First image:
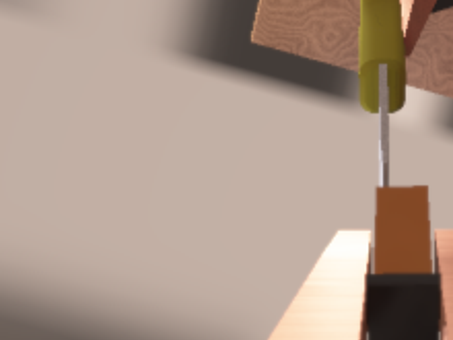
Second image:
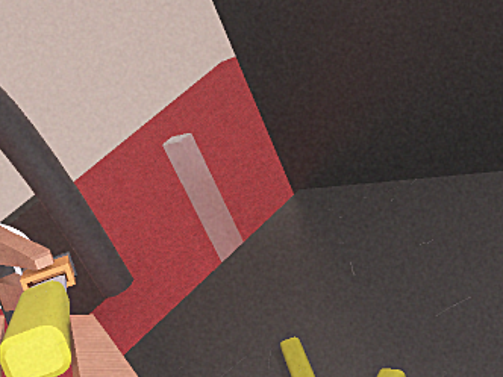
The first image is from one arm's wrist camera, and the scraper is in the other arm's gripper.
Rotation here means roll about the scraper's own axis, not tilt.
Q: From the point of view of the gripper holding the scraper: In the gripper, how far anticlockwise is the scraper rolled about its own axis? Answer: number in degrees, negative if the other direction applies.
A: 20.7
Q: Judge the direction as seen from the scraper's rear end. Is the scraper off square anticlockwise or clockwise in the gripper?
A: anticlockwise
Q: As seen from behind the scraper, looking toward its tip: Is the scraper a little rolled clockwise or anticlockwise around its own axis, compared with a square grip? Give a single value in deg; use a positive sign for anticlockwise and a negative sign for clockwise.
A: 20.7
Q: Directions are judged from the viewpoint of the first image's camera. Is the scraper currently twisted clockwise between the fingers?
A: yes
